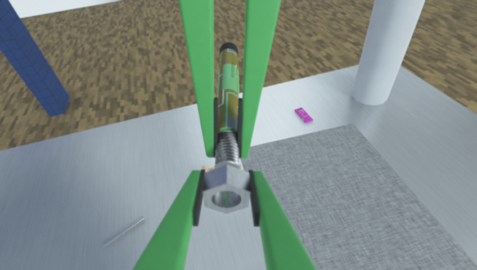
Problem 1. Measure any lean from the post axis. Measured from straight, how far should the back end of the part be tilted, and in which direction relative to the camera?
3.1°, away from the camera
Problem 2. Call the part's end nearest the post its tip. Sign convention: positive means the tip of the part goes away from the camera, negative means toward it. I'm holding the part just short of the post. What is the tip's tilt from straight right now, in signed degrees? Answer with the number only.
3.1
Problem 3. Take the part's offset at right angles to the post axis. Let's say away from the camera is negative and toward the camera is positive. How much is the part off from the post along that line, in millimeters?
+3.1 mm
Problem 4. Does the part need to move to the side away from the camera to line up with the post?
Yes
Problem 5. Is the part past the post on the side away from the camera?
No
